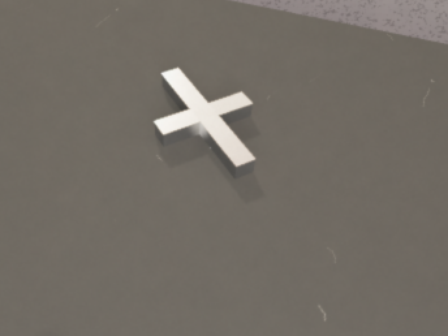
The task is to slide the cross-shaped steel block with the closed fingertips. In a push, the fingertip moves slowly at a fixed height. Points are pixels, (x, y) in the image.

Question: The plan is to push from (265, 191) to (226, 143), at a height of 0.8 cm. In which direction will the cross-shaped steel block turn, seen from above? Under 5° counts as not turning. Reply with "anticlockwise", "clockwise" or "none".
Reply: none
